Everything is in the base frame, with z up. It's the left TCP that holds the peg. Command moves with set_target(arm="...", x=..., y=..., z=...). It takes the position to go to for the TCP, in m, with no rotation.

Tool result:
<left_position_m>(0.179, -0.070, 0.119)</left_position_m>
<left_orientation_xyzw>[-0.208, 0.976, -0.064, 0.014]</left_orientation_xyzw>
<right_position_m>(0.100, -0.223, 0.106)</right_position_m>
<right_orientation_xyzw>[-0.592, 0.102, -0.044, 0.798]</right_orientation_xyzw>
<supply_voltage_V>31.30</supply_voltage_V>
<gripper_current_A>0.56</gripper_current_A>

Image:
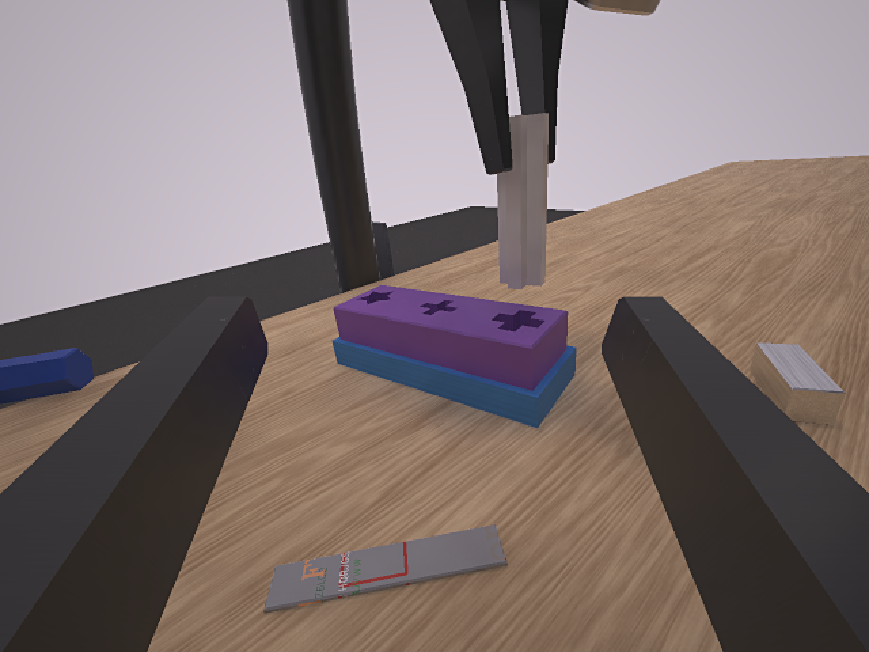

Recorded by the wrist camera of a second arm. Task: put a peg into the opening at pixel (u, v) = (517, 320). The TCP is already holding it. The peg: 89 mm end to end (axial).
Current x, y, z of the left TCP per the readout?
(0.179, -0.070, 0.119)
